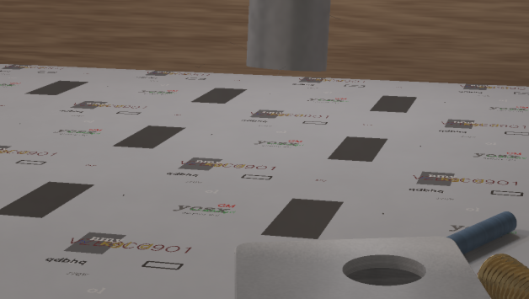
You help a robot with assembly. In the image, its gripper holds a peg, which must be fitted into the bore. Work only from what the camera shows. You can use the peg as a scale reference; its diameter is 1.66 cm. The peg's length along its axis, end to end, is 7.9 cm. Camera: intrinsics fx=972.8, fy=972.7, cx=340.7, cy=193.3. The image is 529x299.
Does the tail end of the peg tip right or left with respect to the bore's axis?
Right
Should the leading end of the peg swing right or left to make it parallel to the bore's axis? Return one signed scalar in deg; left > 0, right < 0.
-4
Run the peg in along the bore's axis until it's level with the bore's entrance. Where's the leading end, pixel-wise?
[288, 258]
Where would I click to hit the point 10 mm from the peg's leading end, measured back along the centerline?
[289, 19]
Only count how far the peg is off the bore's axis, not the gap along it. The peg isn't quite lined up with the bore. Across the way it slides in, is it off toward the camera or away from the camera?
away
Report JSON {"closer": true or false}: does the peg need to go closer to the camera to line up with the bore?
{"closer": true}
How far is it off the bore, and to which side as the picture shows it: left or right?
21 mm to the left
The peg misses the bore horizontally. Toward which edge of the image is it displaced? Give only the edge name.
left
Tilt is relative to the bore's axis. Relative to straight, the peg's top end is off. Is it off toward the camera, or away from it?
away
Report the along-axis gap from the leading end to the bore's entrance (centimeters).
4.2
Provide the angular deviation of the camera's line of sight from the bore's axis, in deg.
68
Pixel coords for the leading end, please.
[286, 68]
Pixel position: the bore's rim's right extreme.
[426, 269]
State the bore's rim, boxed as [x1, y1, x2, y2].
[342, 254, 426, 285]
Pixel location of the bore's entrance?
[384, 269]
